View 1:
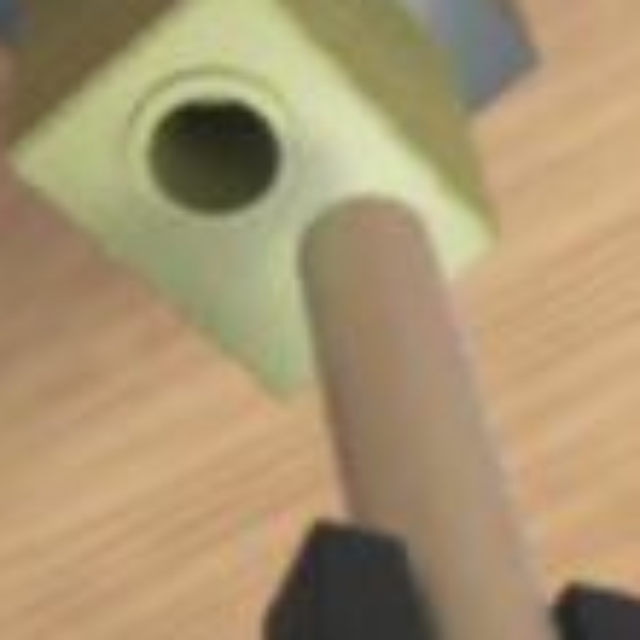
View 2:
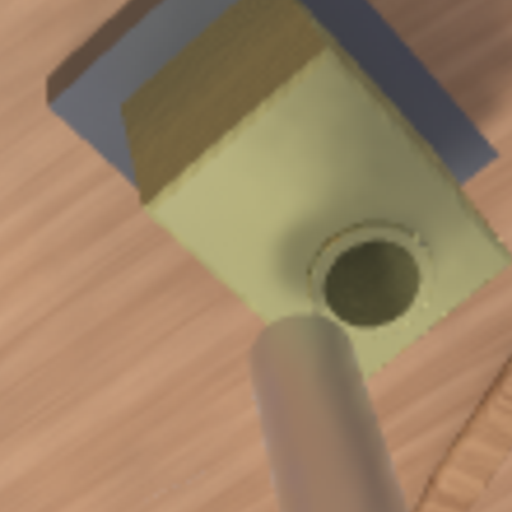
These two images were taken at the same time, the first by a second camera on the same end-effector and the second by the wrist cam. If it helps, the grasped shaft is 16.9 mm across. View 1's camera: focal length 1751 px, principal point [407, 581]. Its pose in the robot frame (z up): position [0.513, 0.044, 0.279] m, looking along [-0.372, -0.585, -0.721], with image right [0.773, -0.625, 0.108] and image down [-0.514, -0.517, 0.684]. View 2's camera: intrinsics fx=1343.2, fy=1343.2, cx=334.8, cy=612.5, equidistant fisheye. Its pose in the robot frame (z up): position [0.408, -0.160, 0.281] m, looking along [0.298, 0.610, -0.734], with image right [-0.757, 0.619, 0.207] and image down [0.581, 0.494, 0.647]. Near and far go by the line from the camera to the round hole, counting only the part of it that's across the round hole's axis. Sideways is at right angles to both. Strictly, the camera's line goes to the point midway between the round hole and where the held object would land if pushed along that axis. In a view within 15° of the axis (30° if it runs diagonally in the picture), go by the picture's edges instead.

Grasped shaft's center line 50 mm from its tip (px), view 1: [431, 515]
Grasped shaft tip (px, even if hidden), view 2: [299, 355]
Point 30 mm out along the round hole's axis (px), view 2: [416, 370]
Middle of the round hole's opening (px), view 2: [372, 284]
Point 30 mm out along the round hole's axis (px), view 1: [221, 288]
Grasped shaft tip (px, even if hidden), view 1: [363, 250]
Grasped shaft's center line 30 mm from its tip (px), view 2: [330, 465]
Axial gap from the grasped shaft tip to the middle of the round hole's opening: 22.6 mm
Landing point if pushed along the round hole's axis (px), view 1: [347, 154]
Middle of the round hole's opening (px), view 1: [214, 156]
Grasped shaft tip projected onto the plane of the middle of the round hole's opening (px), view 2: [275, 291]
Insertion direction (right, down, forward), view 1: [-0.11, -0.68, 0.72]
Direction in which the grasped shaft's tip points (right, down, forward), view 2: [-0.16, -0.67, 0.73]
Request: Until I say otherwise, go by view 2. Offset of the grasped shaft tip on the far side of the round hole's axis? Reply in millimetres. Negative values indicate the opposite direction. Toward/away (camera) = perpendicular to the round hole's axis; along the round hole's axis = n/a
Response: -6.7
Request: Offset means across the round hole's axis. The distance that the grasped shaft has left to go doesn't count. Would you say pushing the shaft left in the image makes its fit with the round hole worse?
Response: Yes
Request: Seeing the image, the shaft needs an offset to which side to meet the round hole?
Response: The right
